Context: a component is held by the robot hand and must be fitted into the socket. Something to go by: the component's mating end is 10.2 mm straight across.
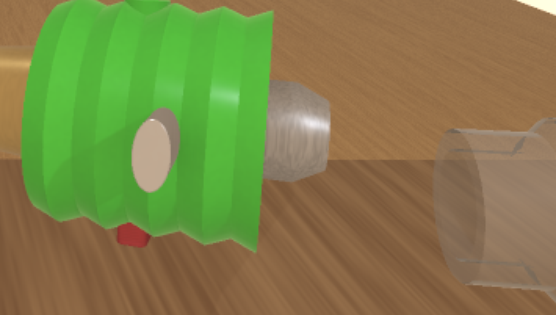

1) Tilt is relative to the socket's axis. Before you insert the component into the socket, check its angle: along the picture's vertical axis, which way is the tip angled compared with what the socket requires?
Down

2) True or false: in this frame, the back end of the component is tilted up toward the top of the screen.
True

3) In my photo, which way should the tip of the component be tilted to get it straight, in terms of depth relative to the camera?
Away from the camera

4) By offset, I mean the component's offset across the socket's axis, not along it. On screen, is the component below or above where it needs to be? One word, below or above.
above

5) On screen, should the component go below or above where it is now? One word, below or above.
below
